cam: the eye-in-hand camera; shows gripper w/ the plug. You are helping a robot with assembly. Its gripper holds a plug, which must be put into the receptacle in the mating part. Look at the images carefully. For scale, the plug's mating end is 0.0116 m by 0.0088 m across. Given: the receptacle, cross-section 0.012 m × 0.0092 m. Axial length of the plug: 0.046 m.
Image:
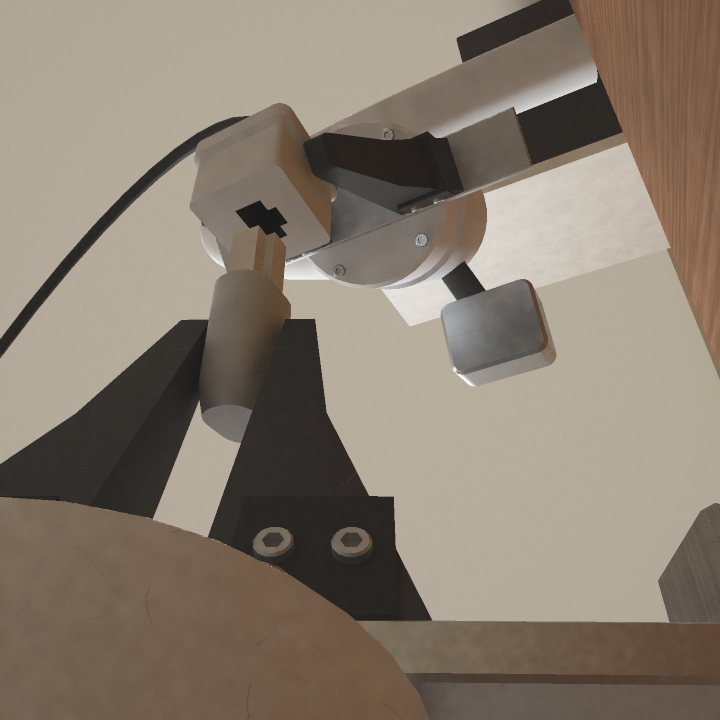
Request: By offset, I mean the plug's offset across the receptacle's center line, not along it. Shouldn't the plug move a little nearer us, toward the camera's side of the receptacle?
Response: No
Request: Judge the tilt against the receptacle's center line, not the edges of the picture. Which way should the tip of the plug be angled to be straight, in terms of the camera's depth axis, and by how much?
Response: Away from the camera, 2°
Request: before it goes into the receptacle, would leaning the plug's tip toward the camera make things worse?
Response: yes
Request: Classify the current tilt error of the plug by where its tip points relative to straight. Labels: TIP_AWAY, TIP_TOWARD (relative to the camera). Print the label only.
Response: TIP_TOWARD
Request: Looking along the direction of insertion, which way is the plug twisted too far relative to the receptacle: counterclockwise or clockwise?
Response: clockwise
